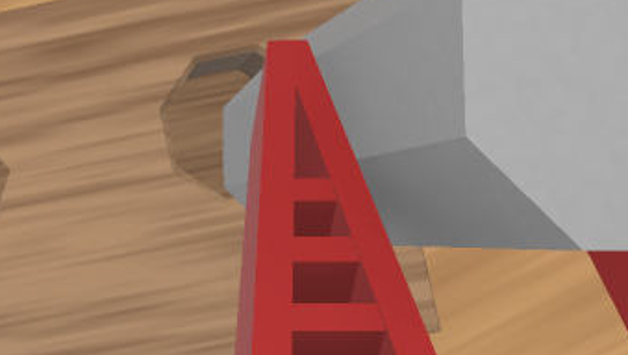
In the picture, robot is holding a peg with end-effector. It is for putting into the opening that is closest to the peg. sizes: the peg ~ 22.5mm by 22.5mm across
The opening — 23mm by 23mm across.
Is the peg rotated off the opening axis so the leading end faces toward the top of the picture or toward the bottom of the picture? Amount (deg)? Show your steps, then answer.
Leading end at [318, 147]
50 mm back along its center line: [489, 101]
If it were straight, that would be at [446, 100]
The difference has a component of 1.6 px toward the bottom of the picture
At about 12.79 px/mm, that's 1.6 / 12.79 = 0.1 mm
Its back end leans asin(0.1 / 50) = 0° that way
Answer: 0°
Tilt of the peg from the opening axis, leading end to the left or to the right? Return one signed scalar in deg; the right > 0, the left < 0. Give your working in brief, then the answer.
Leading end at [318, 147]
50 mm back along its center line: [489, 101]
If it were straight, that would be at [446, 100]
The difference has a component of 43.7 px to the right
At about 13.18 px/mm, that's 43.7 / 13.18 = 3.3 mm
Its back end leans asin(3.3 / 50) = 4° that way, so its leading end points to the left
Answer: -4
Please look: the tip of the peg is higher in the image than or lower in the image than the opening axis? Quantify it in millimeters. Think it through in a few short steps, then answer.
Leading end at [318, 147], opening at [241, 124]
Gap along the axis ≈ 54.2 mm
Pushed straight in, it lands at [252, 171]
Its miss has a component of 47.8 px toward the bottom of the picture
Scale that way ≈ 6.12 px/mm
Offset = 47.8 / 6.12 = 7.8 mm
Answer: lower, 7.8 mm
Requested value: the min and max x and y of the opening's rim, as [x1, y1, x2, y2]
[167, 51, 315, 197]
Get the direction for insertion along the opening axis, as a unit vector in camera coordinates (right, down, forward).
[0.07, 0.07, 1.00]
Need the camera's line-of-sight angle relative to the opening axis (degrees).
9°
